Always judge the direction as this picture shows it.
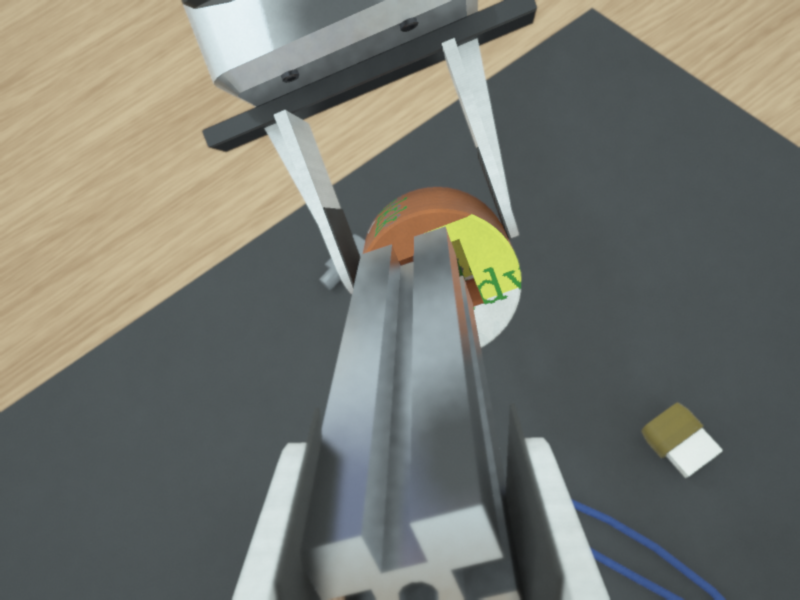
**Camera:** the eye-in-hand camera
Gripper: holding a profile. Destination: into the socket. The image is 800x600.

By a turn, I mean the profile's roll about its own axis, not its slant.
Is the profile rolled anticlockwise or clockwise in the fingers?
anticlockwise

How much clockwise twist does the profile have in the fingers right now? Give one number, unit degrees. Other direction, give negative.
-18.4
